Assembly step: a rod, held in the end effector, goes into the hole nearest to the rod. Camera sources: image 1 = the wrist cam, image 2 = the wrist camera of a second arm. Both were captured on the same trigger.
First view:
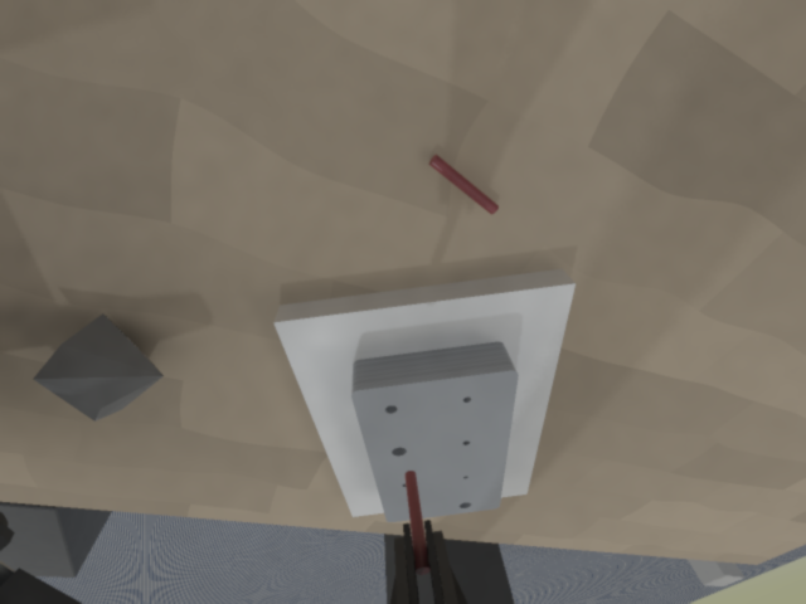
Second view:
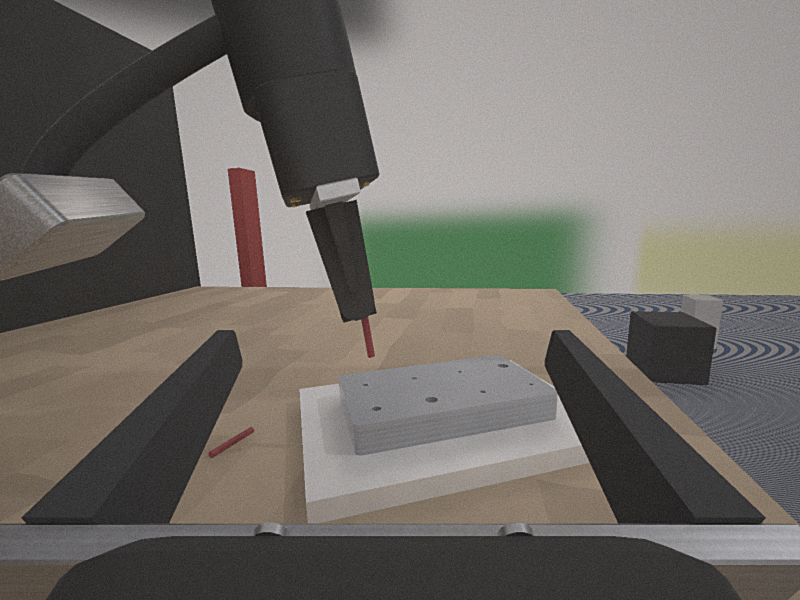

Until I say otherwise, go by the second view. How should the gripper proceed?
Swing the rod's back end 7° right, pivoting on its tip. Move the rod 1.4 mm right and 5.1 mm closer to the camera. Then slide it straight in.
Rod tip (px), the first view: [410, 474]
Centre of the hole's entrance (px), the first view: [391, 409]
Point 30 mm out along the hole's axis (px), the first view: [396, 478]
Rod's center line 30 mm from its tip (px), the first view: [422, 568]
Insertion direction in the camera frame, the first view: [-0.08, -0.58, 0.81]
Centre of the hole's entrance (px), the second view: [376, 408]
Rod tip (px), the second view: [371, 356]
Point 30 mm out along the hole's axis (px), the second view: [374, 358]
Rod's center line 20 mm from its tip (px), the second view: [365, 322]
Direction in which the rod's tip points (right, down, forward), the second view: [0.15, 0.97, 0.21]
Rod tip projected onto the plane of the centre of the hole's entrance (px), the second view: [373, 404]
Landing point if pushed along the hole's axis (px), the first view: [403, 407]
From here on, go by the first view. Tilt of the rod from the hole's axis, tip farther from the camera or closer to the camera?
Farther
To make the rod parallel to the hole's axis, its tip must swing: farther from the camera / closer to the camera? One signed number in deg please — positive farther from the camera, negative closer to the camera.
-7
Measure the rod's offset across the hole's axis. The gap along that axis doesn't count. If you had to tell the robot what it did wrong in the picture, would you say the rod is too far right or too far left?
I'd say it's too far right.
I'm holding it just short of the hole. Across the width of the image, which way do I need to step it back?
To the left.
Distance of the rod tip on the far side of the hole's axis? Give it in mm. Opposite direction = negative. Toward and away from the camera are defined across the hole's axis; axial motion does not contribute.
-0.7
